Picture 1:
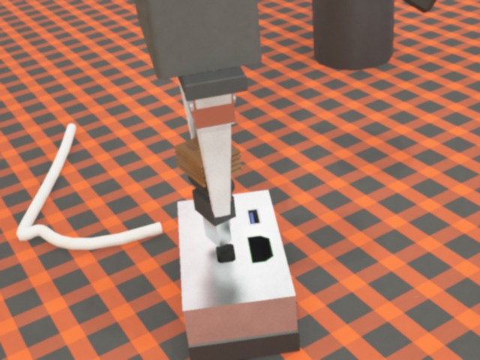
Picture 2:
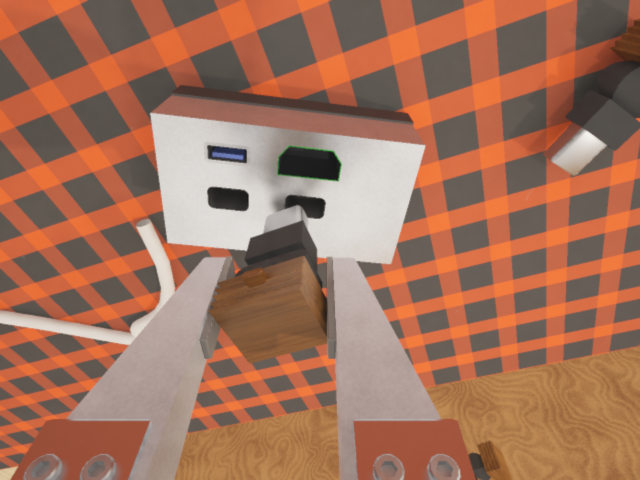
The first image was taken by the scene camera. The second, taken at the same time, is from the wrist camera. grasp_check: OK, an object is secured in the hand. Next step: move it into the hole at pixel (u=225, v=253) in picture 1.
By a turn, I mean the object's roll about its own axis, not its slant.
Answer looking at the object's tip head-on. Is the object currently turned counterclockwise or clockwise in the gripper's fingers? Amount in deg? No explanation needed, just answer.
21 deg clockwise
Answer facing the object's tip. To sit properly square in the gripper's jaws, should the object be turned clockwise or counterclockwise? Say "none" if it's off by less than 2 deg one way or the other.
Counterclockwise
